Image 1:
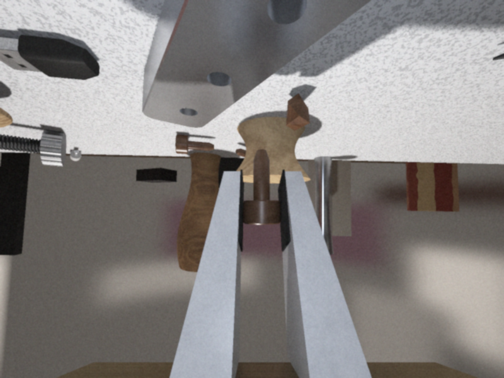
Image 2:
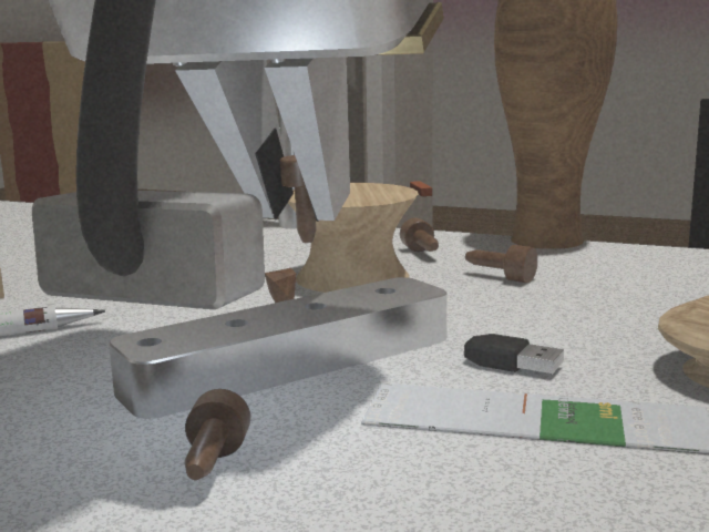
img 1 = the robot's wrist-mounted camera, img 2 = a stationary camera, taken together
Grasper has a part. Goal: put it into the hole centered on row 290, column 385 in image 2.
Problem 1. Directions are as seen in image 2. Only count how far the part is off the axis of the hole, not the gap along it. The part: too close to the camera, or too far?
Too far
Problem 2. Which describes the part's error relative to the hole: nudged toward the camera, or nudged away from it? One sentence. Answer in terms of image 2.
It's nudged away from the camera.
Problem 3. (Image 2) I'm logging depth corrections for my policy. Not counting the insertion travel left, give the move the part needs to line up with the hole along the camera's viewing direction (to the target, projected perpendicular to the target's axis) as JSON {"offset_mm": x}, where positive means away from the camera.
{"offset_mm": -14.7}
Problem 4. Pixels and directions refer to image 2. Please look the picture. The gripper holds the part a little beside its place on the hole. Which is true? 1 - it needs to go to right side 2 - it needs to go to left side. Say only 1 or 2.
1
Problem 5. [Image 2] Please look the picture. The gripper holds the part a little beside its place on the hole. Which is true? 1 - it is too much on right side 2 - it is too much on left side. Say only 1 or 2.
2
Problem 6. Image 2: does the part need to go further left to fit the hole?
no
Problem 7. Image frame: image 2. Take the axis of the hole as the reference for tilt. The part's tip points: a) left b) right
b
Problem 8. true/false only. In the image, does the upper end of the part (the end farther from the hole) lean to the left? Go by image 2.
true
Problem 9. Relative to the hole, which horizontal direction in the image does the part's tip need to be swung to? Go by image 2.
Left
